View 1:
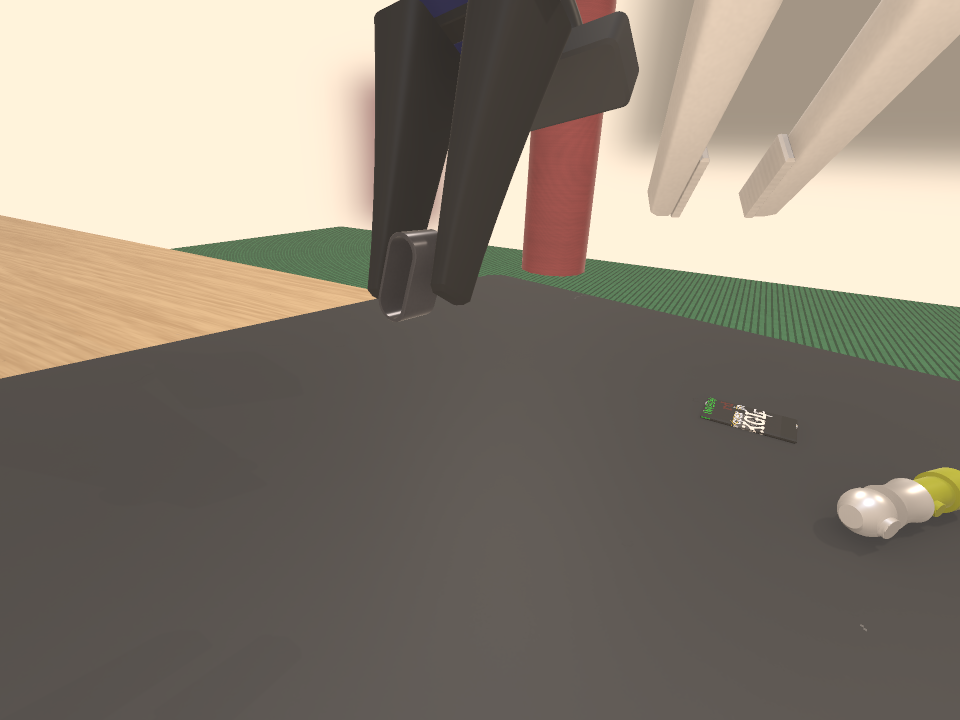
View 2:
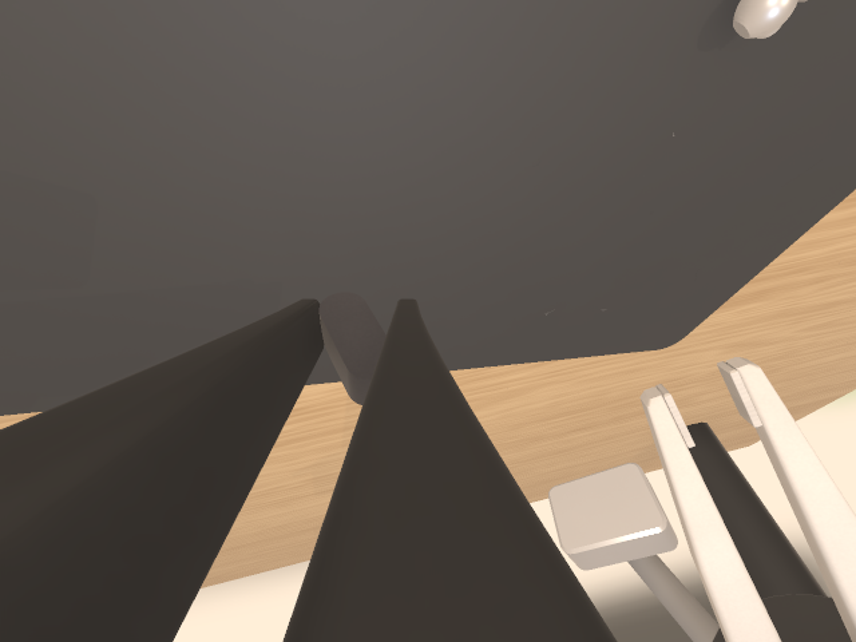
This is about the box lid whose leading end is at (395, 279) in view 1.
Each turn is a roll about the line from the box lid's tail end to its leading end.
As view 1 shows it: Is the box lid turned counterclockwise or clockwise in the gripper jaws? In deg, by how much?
30° clockwise
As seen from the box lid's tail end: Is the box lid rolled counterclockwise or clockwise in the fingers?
counterclockwise
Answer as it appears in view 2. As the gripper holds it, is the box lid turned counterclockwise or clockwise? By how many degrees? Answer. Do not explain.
30° counterclockwise
